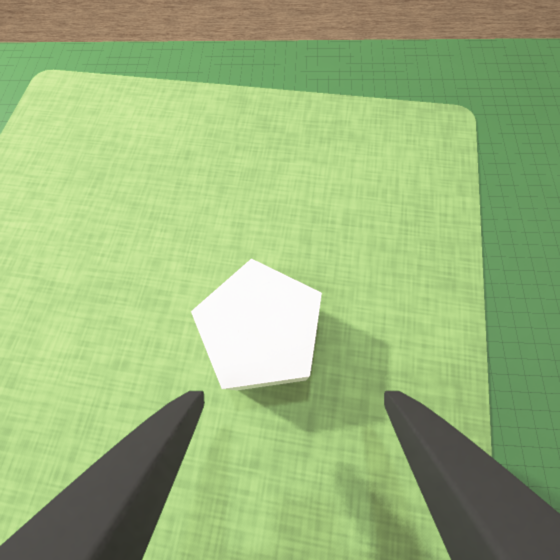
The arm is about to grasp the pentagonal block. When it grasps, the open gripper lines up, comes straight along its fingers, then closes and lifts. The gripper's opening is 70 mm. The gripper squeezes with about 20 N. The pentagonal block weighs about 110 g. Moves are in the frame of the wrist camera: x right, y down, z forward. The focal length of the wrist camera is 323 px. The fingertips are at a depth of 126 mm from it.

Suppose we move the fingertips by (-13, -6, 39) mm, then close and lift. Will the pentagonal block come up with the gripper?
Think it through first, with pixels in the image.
Open fingertips: (197, 357) and (334, 357)
Their height above the table: 29 mm
Way in: clear.
The fingers overlap it by 17 mm from their tips.
Width at the pads: 50 mm
Once gripped, the pads press on it about 20° from head-on.
Weight: about 110 g
Center of mass: (262, 331)
The pads can hold that.
Answer: Yes

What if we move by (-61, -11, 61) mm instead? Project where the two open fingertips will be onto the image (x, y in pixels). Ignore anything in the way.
(123, 341) and (243, 340)

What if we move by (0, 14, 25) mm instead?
(217, 408) and (366, 408)

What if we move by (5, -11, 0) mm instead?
(217, 370) and (397, 370)
